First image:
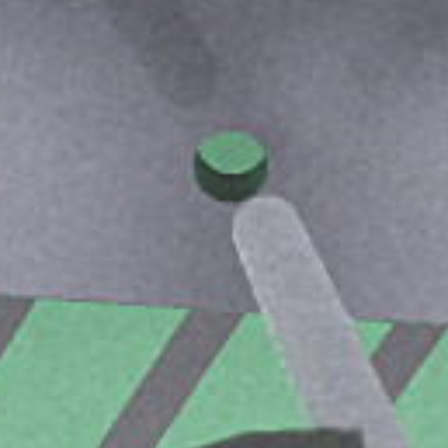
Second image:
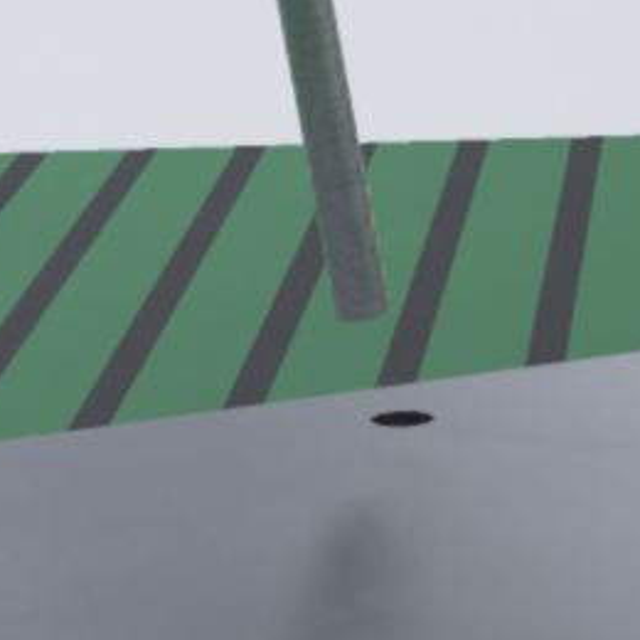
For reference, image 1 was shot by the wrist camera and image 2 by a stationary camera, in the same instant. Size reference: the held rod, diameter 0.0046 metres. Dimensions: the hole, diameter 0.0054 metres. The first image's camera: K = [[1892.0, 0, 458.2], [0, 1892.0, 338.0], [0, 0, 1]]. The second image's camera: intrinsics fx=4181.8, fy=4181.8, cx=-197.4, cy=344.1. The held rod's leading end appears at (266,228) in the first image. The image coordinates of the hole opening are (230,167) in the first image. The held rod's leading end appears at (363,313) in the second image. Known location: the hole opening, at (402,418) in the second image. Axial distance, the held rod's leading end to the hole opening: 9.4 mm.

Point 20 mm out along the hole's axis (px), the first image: (223,261)
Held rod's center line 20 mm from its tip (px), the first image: (315,340)
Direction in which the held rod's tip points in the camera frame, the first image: [-0.24, -0.38, 0.89]
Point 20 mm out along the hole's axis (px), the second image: (393,189)
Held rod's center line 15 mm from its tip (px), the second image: (331,144)
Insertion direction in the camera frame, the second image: [0.07, 0.97, 0.23]
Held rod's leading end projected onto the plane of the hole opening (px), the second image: (367,419)
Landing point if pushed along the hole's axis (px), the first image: (266,186)

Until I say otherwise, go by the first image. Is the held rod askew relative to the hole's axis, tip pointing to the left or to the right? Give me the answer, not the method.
Left

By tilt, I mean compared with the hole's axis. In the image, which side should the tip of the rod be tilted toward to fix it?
Right

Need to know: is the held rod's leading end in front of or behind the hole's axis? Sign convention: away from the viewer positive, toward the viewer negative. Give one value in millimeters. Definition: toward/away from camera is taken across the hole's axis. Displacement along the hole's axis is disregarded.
1

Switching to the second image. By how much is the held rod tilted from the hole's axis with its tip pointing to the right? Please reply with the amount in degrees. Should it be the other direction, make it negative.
8
